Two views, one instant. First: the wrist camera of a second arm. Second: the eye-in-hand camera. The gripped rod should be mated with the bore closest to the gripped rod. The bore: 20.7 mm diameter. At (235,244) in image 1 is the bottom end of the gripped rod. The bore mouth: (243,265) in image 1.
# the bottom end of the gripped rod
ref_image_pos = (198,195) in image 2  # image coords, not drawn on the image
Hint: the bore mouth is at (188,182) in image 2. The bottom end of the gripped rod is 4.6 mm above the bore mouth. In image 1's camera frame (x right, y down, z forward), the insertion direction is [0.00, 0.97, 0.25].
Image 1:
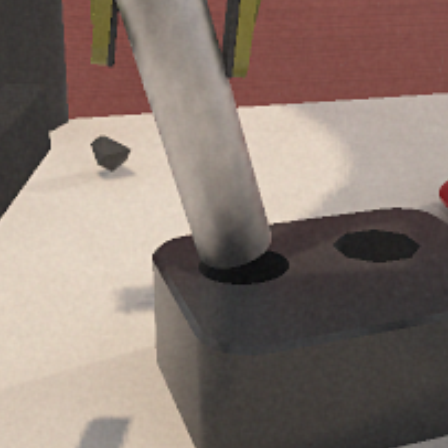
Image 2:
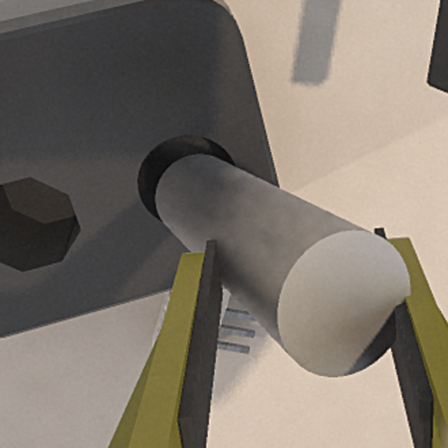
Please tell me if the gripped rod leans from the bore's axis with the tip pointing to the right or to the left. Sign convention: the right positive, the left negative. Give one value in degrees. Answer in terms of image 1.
13.1
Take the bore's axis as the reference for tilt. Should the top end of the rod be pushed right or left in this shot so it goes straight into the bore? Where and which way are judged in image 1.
Right.
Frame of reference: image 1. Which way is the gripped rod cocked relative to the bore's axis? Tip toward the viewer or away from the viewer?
away
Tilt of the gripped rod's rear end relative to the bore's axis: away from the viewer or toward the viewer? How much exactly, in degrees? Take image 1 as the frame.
11.8 degrees toward
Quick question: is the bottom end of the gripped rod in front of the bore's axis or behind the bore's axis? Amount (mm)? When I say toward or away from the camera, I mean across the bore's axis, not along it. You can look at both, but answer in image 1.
1.1 mm behind
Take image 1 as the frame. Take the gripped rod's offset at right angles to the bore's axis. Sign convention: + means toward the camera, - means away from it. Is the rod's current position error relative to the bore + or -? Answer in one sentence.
The error is -.
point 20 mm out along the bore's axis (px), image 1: (242,181)
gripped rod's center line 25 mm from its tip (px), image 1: (206,150)
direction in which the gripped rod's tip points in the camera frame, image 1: [0.21, 0.87, 0.44]
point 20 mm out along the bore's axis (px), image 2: (189,223)
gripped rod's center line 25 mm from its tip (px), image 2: (236,223)
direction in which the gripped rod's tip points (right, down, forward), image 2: [-0.42, -0.09, 0.90]
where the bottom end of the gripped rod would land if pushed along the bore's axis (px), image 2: (197,187)
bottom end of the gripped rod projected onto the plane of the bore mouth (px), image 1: (235,263)
